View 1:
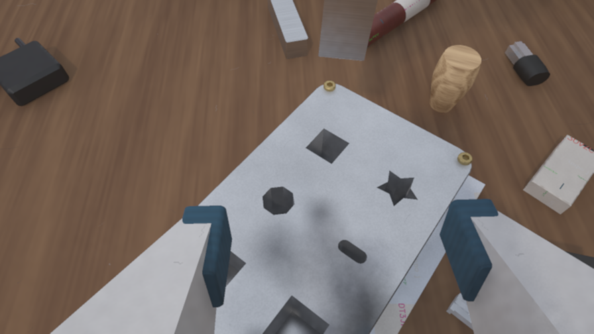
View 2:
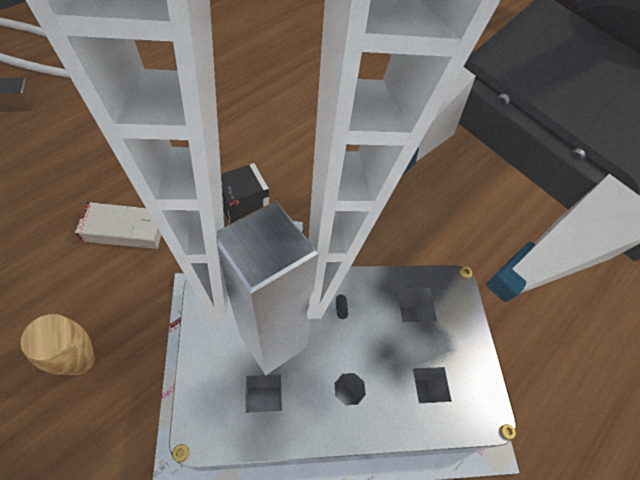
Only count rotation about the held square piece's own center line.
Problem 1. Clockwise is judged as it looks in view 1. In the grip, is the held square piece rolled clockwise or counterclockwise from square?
Counterclockwise
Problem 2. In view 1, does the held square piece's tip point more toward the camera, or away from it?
Away
